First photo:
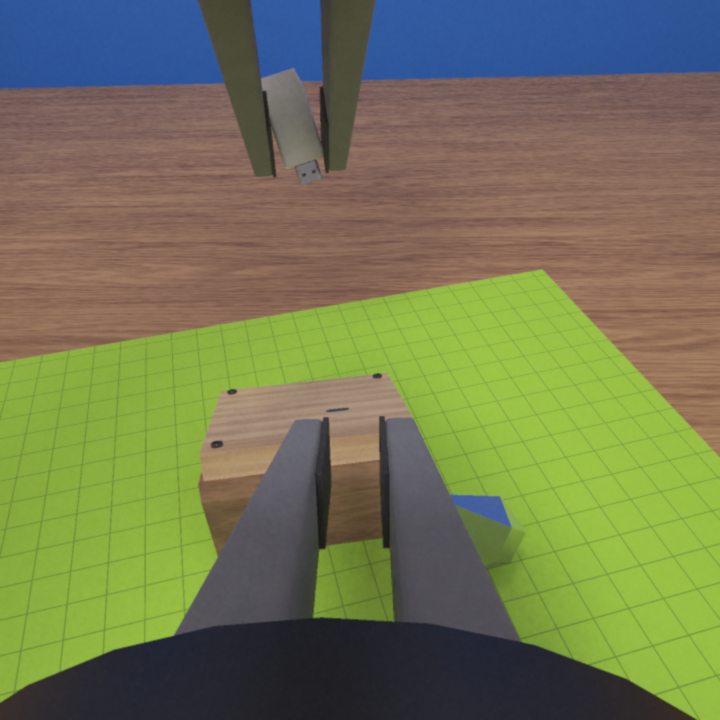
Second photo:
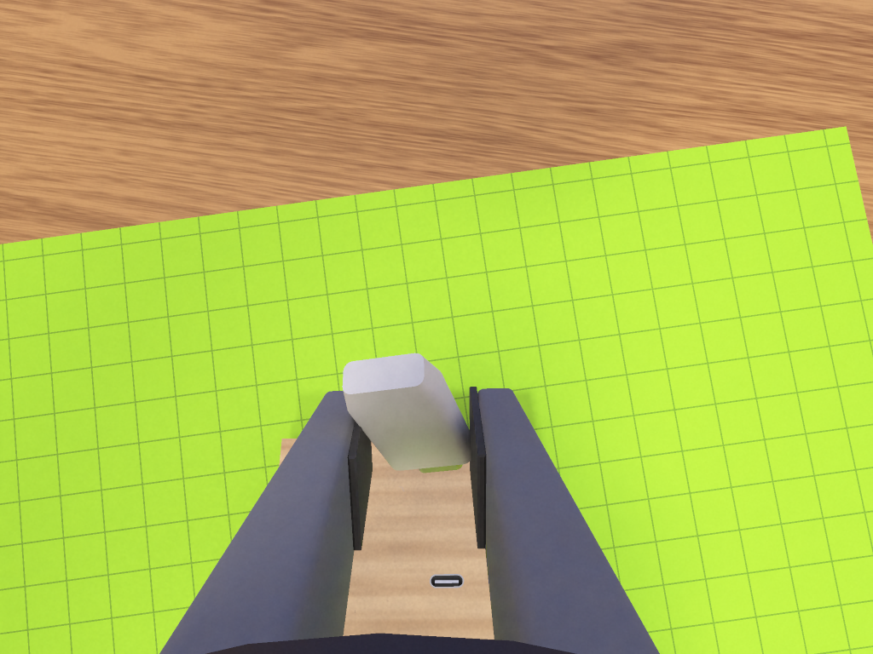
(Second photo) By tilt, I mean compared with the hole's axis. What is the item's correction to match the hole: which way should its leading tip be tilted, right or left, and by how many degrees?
Left, 12.8 degrees
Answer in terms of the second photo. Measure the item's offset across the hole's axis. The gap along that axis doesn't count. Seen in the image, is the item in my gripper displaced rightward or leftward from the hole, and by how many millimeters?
Leftward, 1 mm
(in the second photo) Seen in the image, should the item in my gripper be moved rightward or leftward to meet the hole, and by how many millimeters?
Rightward, 1 mm
